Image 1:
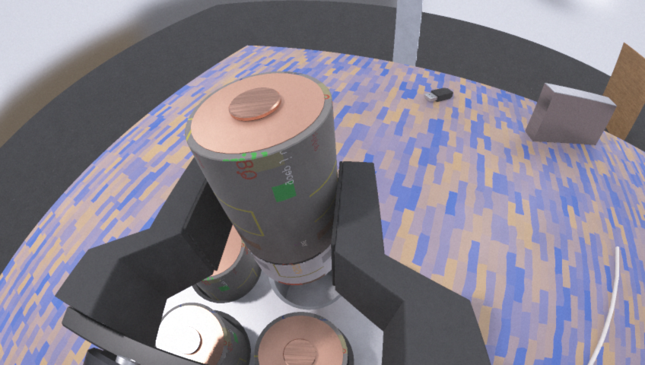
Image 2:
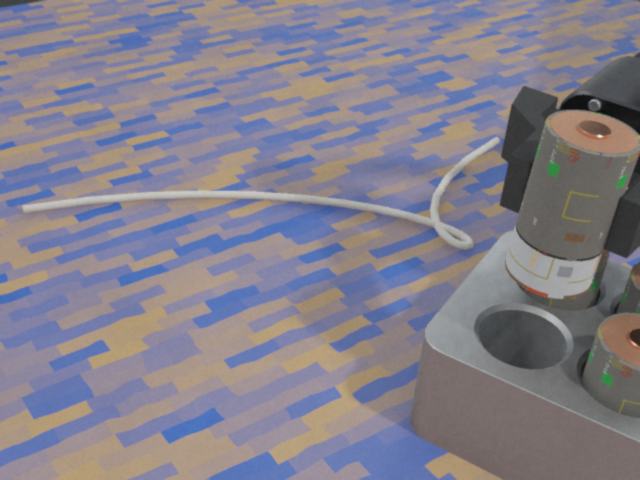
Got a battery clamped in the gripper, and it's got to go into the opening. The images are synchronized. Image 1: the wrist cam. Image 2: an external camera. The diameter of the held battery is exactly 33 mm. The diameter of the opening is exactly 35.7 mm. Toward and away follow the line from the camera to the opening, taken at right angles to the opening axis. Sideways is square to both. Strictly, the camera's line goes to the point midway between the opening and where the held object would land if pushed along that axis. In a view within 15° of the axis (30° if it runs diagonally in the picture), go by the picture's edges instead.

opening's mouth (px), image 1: [309, 270]
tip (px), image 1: [297, 244]
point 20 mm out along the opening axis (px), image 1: [306, 249]
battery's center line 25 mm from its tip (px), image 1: [285, 205]
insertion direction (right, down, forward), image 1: [0.04, 0.68, 0.73]
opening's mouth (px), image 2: [523, 334]
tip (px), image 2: [547, 272]
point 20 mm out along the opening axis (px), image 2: [533, 296]
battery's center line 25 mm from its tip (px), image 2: [565, 218]
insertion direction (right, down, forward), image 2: [-0.05, 0.81, 0.59]
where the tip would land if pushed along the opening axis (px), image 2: [531, 331]
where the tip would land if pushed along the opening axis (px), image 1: [305, 277]

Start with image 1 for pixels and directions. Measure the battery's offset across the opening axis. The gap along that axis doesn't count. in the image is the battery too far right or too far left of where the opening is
too far left

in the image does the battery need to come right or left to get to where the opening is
right

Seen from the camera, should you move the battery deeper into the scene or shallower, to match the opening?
Deeper

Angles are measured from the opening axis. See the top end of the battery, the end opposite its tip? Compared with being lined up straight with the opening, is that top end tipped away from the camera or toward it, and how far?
Toward the camera, 2 degrees.

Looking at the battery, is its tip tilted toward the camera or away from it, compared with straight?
away
